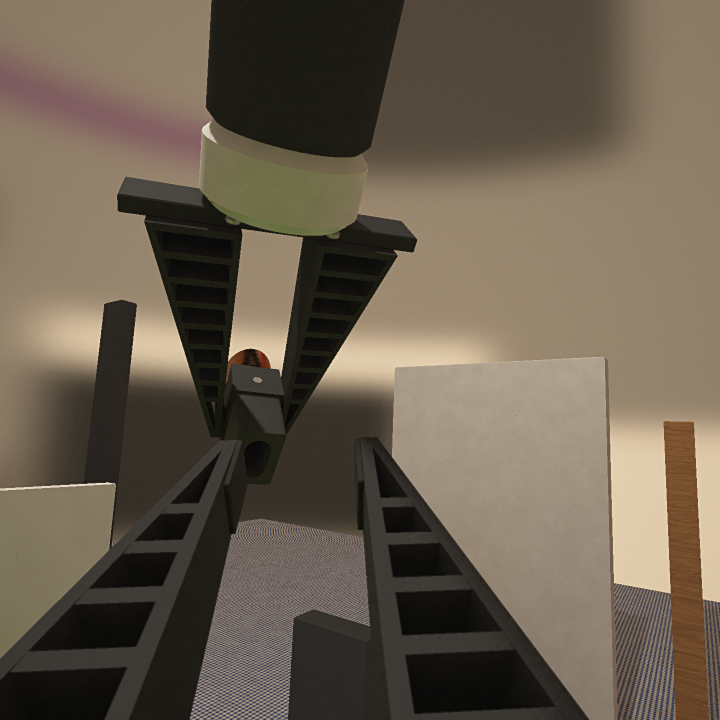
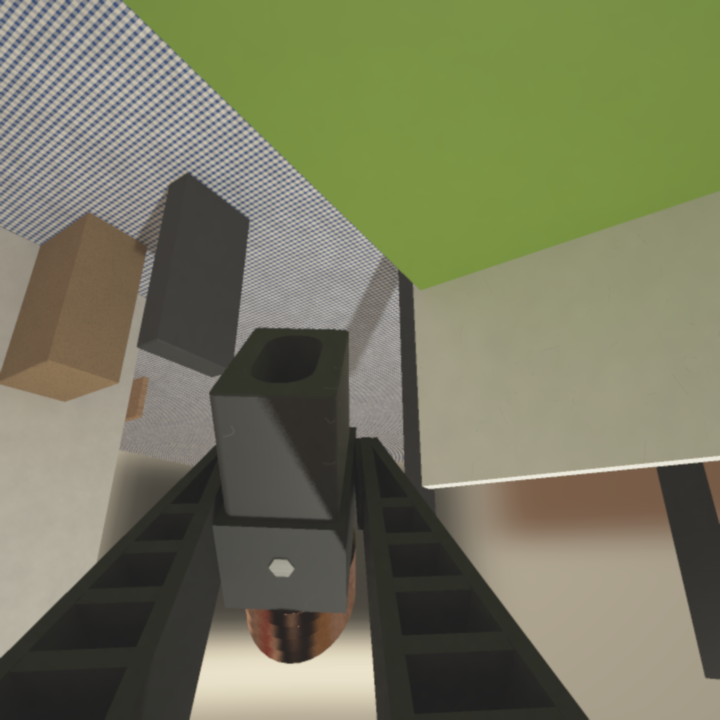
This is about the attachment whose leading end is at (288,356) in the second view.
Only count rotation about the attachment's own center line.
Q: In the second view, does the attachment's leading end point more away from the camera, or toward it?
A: Toward
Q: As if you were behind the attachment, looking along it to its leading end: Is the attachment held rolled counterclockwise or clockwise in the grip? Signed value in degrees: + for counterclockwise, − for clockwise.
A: 5.7
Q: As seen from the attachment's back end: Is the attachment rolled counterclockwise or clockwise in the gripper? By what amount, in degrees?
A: Counterclockwise, 5.7°
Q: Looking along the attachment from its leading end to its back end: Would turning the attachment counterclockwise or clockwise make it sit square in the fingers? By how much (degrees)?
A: Counterclockwise, 5.7°
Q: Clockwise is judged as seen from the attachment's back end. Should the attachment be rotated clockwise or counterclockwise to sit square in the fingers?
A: Clockwise
